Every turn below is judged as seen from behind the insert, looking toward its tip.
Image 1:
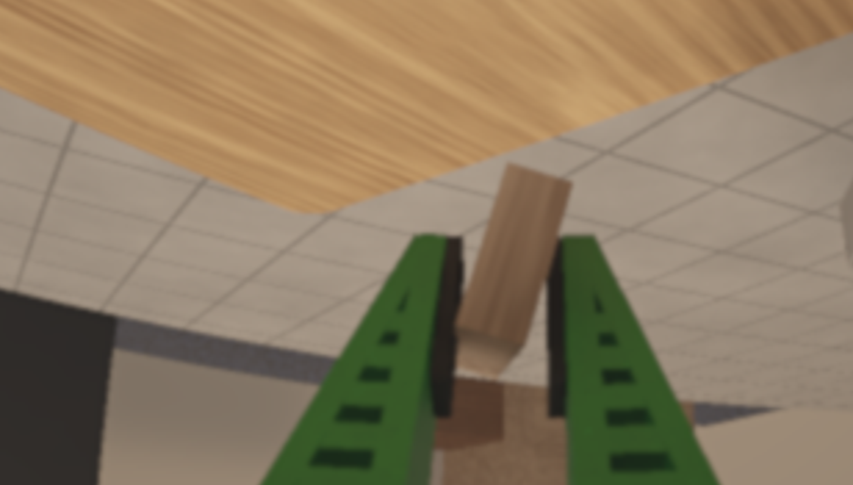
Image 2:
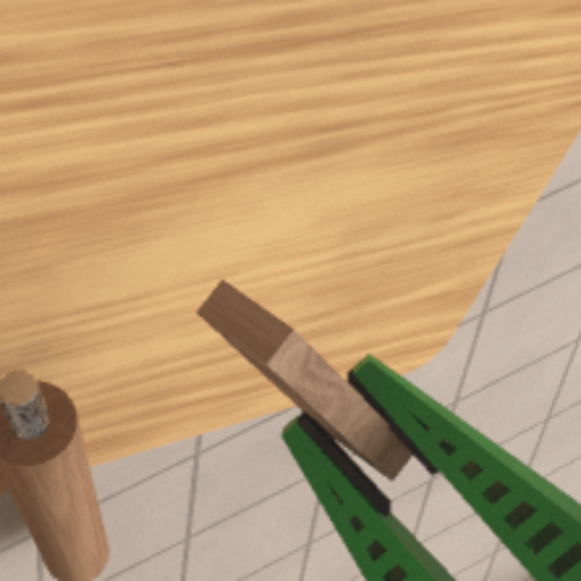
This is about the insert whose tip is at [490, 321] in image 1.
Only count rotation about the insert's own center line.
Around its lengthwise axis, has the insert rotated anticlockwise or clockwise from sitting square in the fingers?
Clockwise
